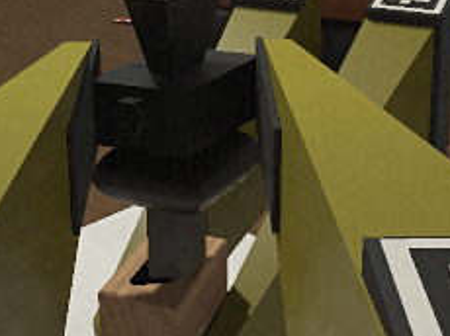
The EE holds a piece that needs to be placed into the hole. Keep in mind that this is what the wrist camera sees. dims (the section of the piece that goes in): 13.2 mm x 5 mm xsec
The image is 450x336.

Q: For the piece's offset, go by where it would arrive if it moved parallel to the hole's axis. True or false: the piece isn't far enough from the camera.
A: True

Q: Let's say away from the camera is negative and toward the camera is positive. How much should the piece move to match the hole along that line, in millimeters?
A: -2.4 mm

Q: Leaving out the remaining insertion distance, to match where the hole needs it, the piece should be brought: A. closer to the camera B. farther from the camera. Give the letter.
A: B

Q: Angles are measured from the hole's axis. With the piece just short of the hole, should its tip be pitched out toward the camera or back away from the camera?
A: Back away from the camera

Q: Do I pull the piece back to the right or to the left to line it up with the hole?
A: left

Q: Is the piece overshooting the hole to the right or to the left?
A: right

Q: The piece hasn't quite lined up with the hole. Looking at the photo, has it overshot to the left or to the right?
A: It has overshot to the right.

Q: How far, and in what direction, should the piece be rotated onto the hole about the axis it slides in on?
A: 5 degrees counterclockwise
